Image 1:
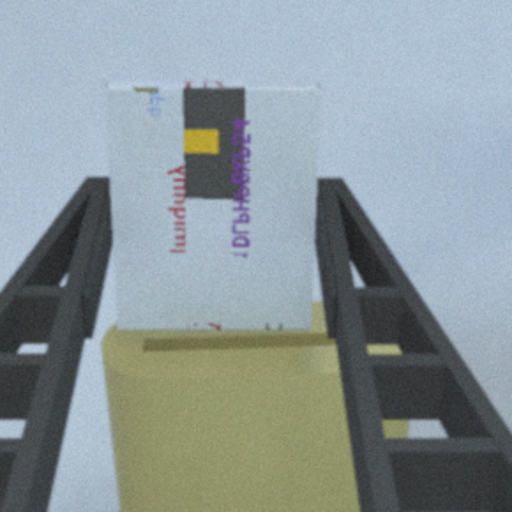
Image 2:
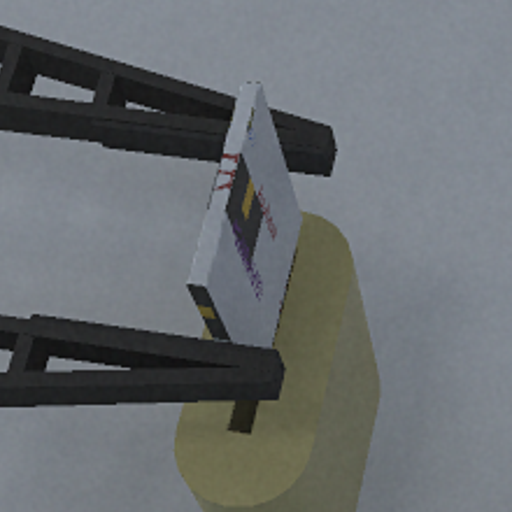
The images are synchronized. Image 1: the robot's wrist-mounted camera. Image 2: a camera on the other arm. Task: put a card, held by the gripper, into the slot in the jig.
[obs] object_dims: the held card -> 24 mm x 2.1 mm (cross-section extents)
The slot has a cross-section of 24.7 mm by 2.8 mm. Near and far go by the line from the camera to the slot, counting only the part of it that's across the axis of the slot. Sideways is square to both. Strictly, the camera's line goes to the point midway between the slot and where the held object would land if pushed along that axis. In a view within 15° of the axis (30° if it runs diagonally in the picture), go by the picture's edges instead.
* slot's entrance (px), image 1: (242, 341)
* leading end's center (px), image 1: (214, 326)
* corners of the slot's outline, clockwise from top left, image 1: (145, 338), (340, 331), (341, 344), (143, 350)
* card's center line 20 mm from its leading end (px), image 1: (213, 181)
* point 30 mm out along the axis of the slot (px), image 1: (233, 119)
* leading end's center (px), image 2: (273, 306)
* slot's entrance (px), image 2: (263, 337)
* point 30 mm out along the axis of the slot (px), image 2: (218, 215)
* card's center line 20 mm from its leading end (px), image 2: (244, 232)
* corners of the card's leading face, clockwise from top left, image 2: (286, 217), (302, 219), (259, 399), (242, 397)
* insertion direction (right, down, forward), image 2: [0.07, 0.47, 0.88]
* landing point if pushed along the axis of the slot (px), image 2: (275, 312)
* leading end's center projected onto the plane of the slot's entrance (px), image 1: (215, 338)
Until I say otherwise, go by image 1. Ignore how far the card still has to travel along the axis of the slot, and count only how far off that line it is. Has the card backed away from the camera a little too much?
Yes
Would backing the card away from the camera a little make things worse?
Yes
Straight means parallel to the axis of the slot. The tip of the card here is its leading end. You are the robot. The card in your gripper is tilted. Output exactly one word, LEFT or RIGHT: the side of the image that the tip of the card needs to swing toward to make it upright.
RIGHT
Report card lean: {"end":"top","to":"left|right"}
{"end":"top","to":"right"}
